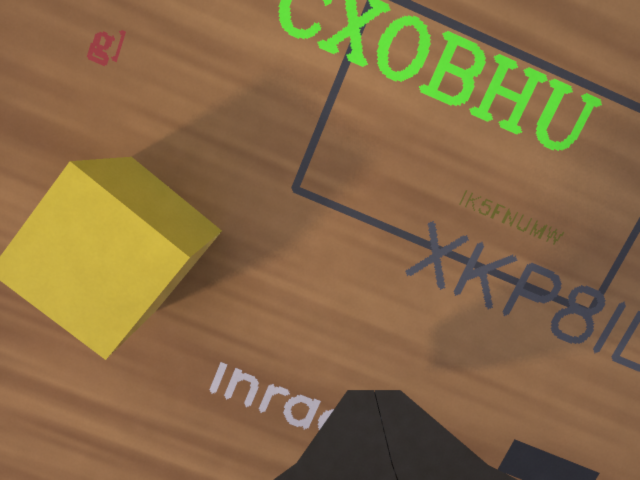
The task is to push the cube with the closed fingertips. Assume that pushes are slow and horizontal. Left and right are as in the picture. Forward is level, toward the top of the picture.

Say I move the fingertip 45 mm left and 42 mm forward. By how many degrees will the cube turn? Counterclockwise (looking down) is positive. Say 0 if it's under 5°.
42
